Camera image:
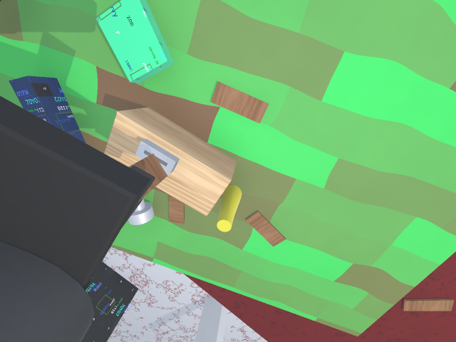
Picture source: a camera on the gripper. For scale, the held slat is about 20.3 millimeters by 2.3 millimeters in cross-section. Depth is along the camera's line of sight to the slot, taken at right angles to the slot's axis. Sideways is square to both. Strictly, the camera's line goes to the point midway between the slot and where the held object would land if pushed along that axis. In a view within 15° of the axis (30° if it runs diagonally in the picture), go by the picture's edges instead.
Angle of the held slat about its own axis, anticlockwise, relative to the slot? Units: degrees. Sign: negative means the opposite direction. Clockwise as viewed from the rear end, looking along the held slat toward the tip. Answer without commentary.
-32

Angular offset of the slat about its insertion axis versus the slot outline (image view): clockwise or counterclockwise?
clockwise

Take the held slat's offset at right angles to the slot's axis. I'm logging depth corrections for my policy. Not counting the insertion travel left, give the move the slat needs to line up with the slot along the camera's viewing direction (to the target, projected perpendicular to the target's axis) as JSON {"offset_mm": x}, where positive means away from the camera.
{"offset_mm": 6}

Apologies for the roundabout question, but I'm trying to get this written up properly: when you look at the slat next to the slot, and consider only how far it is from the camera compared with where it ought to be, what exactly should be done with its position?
Move it farther from the camera

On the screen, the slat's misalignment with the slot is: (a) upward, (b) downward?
(b) downward

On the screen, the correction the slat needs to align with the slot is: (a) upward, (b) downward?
(a) upward

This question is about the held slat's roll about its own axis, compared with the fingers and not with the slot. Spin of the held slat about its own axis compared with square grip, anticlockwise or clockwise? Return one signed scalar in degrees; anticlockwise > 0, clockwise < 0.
-28

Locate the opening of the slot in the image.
(155, 158)

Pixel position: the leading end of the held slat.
(159, 165)

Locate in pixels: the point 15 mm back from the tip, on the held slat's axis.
(149, 172)

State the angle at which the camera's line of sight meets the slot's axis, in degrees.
34°

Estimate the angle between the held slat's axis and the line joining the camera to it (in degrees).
33°

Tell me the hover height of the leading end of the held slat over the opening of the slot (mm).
10 mm

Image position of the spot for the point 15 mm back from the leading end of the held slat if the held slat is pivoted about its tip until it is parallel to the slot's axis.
(149, 172)

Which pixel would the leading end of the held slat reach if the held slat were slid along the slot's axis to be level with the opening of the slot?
(165, 160)

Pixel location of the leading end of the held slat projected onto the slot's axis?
(148, 162)
